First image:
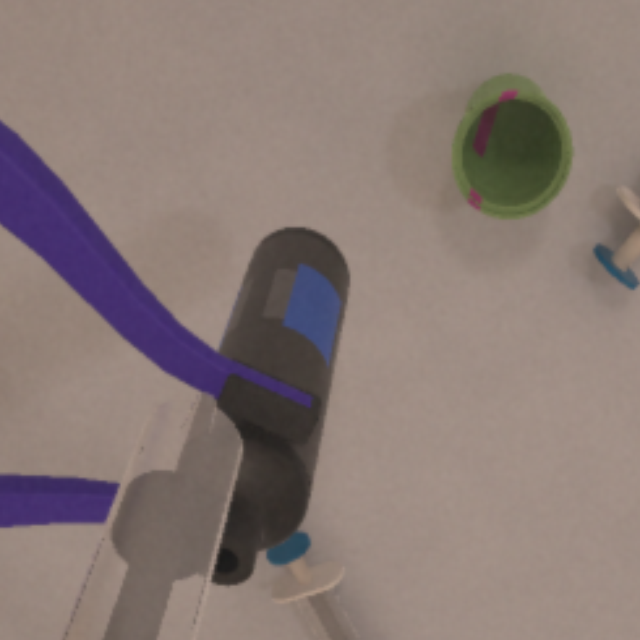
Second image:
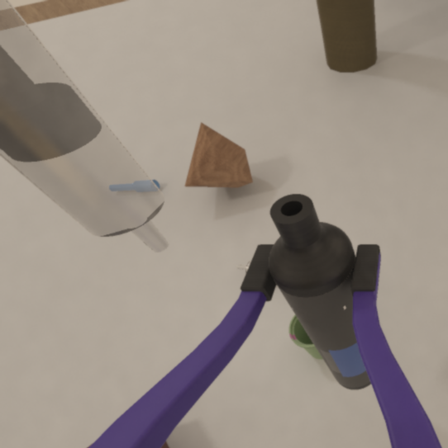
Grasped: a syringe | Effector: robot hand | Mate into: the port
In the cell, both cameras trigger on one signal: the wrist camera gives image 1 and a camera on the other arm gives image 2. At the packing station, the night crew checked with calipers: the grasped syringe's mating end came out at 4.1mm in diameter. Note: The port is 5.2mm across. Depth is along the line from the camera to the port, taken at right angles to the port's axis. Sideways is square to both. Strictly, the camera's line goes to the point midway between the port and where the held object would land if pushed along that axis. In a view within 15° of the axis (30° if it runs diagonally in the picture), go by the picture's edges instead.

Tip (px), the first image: x=205, y=402
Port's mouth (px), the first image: x=223, y=560
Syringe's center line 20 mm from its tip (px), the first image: x=181, y=479
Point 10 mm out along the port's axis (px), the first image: x=212, y=600
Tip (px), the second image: x=160, y=246
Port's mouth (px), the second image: x=291, y=208
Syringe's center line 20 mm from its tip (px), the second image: x=91, y=174
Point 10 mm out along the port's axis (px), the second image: x=278, y=176
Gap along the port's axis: 0.3 mm
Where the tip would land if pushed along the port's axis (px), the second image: x=161, y=247
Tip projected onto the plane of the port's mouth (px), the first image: x=206, y=401

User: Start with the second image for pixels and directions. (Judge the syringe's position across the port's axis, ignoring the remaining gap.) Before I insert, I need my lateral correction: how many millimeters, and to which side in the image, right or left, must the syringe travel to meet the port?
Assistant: 27.3 mm, right
